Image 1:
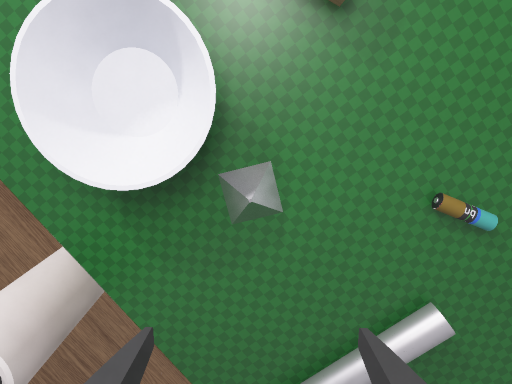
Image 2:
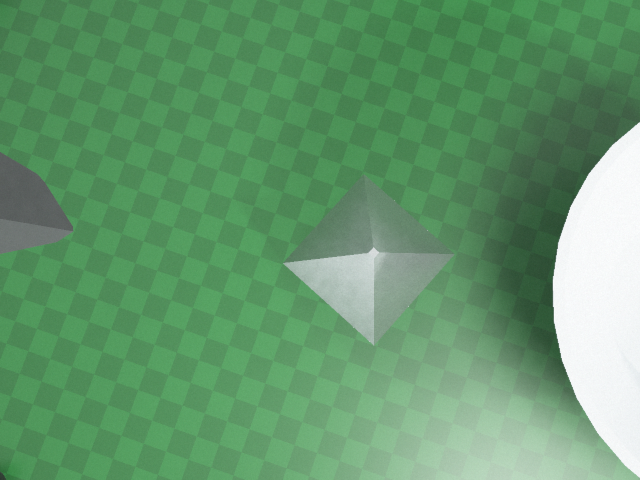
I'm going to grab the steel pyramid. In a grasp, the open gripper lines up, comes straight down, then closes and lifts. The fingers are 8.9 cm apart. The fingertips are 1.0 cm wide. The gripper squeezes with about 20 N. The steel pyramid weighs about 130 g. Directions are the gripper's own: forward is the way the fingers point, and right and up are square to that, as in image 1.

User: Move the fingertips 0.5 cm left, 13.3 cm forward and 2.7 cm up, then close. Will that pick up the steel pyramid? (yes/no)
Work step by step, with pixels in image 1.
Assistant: Open fingertips: [193, 198] and [307, 199]
Their height above the table: 1.5 cm
Way in: clear.
The fingers overlap it by 0.9 cm from their tips.
They meet a corner or a slope.
That's too steep for friction to hold.
Answer: no
